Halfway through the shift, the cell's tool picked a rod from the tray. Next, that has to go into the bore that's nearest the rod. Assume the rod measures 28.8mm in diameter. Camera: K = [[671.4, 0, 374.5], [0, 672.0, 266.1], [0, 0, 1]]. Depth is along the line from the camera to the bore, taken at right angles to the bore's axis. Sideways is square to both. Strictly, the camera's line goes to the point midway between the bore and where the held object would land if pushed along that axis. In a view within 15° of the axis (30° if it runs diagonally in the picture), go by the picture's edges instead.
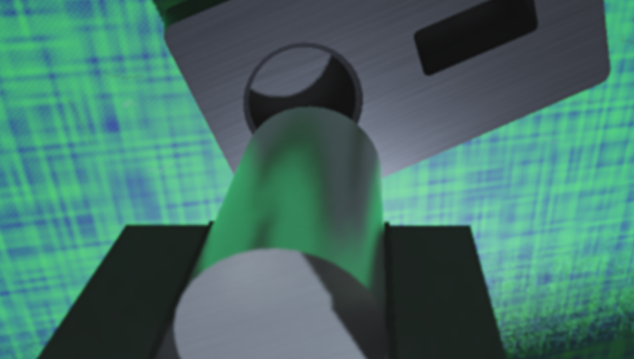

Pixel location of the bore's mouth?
[304, 104]
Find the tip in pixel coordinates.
[312, 174]
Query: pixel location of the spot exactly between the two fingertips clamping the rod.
[301, 251]
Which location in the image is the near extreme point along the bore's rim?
[281, 54]
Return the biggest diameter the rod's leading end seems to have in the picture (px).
140 px
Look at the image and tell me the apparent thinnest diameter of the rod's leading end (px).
127 px
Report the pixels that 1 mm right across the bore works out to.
3.7
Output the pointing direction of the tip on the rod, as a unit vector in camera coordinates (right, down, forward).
[-0.01, -0.52, 0.85]
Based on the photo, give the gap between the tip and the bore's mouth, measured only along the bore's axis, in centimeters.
4.8 cm
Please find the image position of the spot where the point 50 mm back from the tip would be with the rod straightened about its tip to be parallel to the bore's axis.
[376, 321]
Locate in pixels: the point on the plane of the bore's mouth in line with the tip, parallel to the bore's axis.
[278, 96]
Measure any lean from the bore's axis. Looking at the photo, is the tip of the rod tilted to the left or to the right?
To the right.
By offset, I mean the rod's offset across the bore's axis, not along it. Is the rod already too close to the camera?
Yes
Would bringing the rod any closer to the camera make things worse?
Yes
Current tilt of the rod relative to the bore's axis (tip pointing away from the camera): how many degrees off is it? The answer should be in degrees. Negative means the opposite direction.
8
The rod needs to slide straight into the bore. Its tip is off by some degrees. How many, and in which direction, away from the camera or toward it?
8 degrees, away from the camera.
